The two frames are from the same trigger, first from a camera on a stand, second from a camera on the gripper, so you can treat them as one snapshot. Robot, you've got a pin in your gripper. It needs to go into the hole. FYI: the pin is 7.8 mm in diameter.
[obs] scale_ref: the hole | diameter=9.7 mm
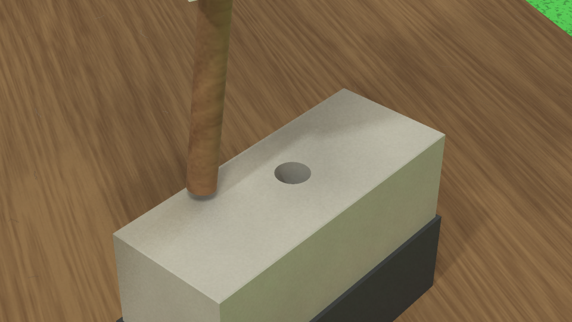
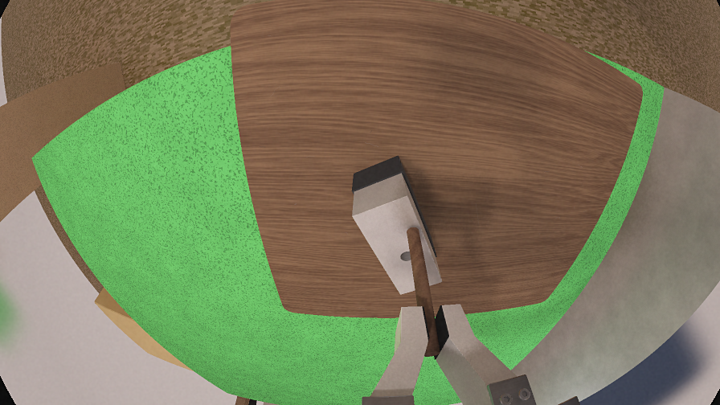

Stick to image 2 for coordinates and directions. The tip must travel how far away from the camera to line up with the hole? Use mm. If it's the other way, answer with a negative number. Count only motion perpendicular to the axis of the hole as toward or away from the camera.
24
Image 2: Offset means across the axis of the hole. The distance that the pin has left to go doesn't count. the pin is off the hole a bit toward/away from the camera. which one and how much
toward, 24 mm
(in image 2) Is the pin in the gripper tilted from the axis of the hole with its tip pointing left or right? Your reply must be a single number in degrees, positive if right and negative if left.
1
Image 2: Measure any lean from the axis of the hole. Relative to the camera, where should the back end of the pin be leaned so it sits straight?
Toward the camera
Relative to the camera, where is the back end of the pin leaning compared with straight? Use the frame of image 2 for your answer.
Away from the camera
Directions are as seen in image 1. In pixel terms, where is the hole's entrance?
[292, 172]
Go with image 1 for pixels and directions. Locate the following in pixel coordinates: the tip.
[201, 186]
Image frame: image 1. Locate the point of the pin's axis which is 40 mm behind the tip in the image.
[212, 44]
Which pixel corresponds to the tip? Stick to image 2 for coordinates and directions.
[412, 231]
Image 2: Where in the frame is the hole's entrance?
[407, 256]
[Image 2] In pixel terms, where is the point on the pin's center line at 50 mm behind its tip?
[424, 302]
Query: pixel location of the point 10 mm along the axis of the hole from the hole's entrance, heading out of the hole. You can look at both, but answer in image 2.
[408, 266]
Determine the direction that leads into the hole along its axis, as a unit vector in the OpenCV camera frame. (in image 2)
[0.01, -0.53, 0.85]
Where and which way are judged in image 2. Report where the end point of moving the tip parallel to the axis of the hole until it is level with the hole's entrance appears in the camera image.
[412, 228]
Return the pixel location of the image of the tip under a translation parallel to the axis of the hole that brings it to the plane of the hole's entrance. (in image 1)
[201, 194]
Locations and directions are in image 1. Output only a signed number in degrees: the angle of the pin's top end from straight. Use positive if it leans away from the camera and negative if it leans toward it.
2
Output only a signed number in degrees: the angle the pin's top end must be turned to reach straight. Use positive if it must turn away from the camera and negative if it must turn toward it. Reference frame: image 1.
-2
